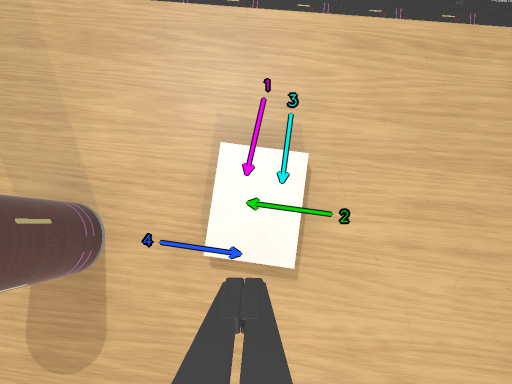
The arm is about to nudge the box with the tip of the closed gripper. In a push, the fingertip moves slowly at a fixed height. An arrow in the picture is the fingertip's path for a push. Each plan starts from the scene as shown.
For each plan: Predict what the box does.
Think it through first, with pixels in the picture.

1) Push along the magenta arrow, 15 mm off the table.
Center of mass: [257, 204]
Path: [263, 99] to [246, 173]
Looking along the push, its line passes 15 mm right of the center of mass.
Pushing on the right turns it counterclockwise.
Answer: It slides, and turns counterclockwise by about 10° (seen from above).

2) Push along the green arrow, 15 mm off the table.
Center of mass: [257, 204]
Path: [330, 214] to [248, 203]
The line of the push goes through the center of mass.
That leaves almost no lever to turn it.
Answer: It slides along with almost no turn.
